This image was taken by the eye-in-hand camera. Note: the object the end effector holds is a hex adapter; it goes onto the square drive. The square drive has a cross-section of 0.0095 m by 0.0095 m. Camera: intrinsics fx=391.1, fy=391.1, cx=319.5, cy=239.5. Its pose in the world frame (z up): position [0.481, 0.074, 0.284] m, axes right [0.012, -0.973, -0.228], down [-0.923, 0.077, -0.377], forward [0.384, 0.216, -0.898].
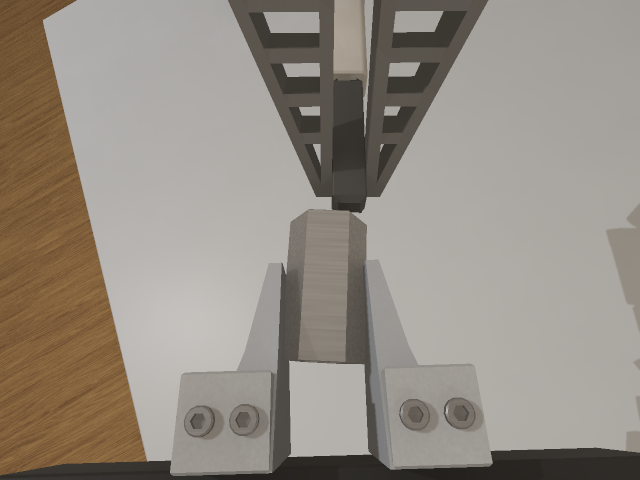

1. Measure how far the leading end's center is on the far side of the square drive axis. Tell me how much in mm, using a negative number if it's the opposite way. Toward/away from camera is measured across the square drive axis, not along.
-0.4

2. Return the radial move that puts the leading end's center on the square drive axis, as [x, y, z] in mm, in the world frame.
[0.0, -5.5, -1.4]

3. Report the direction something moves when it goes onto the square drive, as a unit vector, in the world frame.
[1.00, 0.00, 0.01]

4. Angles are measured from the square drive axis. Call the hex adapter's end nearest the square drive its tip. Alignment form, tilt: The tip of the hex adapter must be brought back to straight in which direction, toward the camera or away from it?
The tip must be brought back 3° away from the camera.

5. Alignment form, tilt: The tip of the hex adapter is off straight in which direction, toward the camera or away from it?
The tip is off straight by 3° toward the camera.

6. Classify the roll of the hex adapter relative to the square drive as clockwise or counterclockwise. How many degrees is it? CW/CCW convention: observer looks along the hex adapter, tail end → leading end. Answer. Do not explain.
0°

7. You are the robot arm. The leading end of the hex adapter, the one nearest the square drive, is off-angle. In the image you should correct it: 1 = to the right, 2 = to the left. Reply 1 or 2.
2

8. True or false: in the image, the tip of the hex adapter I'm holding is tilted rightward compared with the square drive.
True

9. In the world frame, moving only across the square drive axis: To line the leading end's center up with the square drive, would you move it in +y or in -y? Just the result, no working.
-y

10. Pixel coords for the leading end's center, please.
(328, 222)

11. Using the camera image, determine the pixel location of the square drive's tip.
(348, 207)

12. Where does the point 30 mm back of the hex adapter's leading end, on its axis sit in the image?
(323, 334)

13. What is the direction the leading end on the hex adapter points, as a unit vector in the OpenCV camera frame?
[0.05, -0.94, 0.32]

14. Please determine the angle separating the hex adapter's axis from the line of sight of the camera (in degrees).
69°

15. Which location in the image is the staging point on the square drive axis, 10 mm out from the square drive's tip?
(349, 241)

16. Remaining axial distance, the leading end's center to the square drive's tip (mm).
4.6 mm

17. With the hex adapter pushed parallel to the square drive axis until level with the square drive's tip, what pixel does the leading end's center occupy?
(328, 207)

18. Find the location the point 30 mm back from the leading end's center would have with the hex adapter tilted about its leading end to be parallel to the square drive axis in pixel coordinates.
(328, 333)

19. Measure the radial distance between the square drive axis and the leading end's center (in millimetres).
5.7 mm
